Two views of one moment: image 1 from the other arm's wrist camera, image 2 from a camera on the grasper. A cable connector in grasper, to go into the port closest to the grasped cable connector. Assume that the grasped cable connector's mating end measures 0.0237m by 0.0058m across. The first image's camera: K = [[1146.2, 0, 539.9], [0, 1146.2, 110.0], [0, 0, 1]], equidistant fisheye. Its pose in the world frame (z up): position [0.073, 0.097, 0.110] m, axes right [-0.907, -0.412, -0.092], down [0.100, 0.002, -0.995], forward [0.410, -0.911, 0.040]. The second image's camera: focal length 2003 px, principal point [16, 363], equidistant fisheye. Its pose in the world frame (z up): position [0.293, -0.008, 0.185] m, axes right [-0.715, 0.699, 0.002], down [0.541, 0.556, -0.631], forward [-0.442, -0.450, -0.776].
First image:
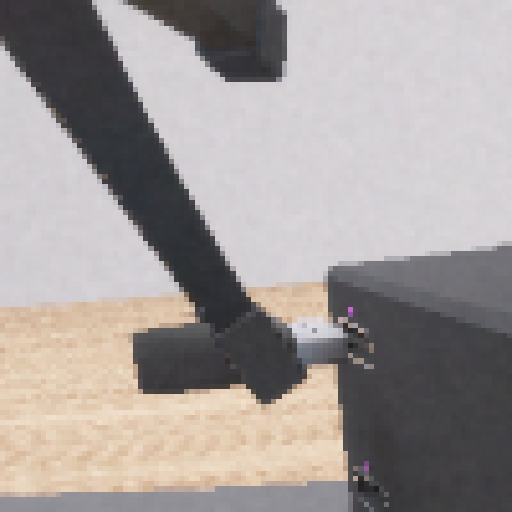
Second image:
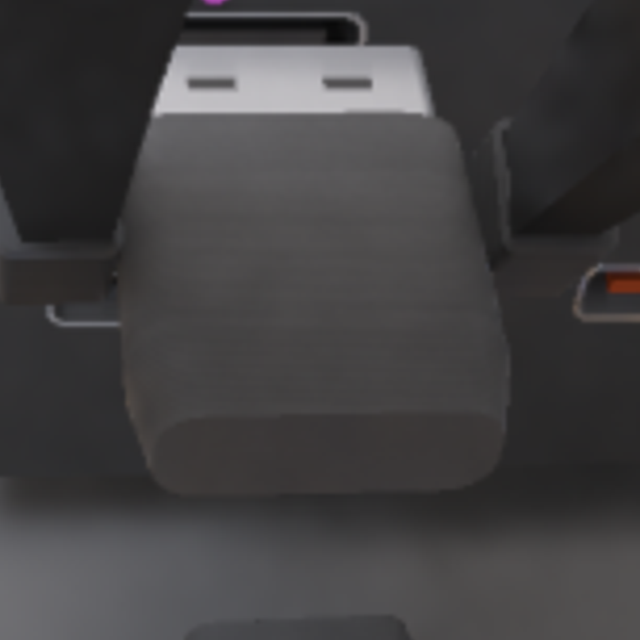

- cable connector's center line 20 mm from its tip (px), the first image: [228, 351]
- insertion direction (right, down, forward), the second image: [-0.02, -0.78, 0.63]
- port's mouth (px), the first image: [354, 342]
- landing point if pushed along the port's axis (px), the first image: [358, 336]
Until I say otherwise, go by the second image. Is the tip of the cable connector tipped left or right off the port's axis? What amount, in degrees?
0°
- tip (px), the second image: [269, 71]
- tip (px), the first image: [334, 339]
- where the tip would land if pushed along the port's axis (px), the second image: [263, 31]
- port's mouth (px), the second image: [209, 46]
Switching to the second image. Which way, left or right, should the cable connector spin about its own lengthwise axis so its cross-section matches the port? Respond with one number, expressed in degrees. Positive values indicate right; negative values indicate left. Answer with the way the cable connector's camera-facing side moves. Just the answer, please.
0
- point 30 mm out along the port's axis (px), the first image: [199, 360]
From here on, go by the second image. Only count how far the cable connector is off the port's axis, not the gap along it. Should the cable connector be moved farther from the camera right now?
Yes
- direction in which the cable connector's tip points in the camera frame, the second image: [-0.02, -0.78, 0.63]
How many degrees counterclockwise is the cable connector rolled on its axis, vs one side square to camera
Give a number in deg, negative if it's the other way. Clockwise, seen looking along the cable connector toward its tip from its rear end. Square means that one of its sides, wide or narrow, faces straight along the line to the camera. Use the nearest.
-12
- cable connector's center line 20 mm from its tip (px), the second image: [300, 260]
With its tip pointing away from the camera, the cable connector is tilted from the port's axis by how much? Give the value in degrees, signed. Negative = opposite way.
0
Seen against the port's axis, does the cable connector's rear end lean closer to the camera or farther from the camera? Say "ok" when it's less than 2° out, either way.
ok
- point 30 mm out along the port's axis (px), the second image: [247, 331]
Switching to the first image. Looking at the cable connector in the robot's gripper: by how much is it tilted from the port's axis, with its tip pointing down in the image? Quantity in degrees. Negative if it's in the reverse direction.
0
